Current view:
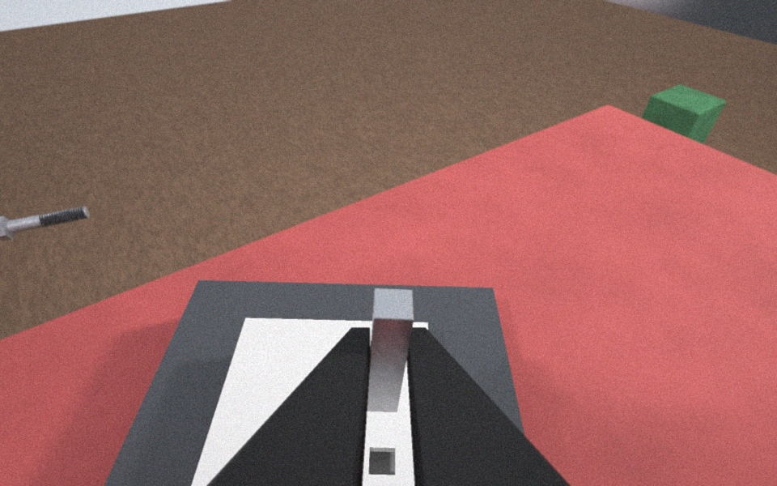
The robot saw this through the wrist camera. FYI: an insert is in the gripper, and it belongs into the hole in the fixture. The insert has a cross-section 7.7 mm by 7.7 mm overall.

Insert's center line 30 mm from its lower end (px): (390, 331)
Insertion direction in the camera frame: [-0.02, 0.75, 0.66]
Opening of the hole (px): (382, 460)
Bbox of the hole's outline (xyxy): [368, 447, 395, 475]
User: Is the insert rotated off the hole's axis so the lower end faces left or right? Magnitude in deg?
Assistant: Left, 3 deg
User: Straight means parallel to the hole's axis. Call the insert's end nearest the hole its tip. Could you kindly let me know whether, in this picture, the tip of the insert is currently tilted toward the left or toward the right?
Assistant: The tip is tilted toward the left.
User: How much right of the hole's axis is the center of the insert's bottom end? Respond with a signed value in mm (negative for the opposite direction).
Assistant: -0.4
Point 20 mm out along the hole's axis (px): (382, 430)
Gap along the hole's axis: 33.5 mm
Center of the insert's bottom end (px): (382, 397)
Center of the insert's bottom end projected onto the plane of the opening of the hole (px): (381, 453)
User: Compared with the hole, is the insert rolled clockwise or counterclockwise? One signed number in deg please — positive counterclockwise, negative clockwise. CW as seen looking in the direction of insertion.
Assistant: 1
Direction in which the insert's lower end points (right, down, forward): [-0.07, 0.72, 0.69]
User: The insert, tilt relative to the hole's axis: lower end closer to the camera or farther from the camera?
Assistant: Farther
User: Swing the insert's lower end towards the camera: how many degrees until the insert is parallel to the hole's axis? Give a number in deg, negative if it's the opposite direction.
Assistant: 2
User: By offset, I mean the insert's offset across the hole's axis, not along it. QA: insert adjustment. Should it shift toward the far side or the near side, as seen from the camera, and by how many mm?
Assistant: Near side, 2.1 mm
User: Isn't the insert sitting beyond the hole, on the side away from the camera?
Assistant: Yes
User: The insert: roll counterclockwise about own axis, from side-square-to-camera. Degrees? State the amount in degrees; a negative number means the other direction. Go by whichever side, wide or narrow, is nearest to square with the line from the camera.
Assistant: 6
